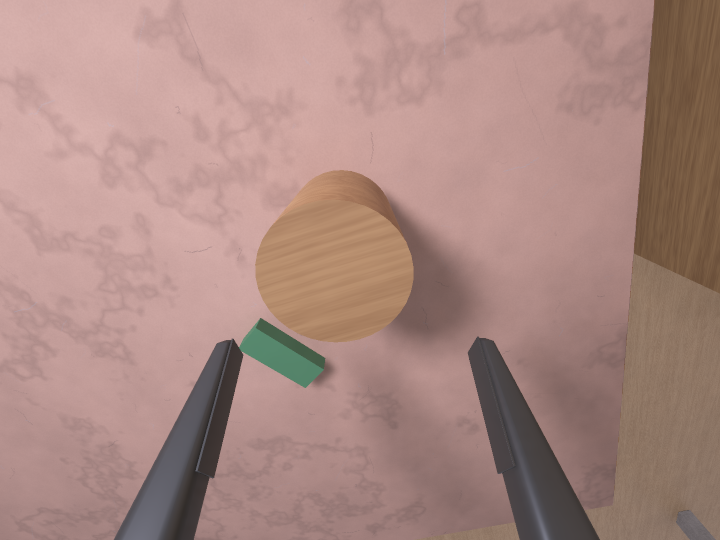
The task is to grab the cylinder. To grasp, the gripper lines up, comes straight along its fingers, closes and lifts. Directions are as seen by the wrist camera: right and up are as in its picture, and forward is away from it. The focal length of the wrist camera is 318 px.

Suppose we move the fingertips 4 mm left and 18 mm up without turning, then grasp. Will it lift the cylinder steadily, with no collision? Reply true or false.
true
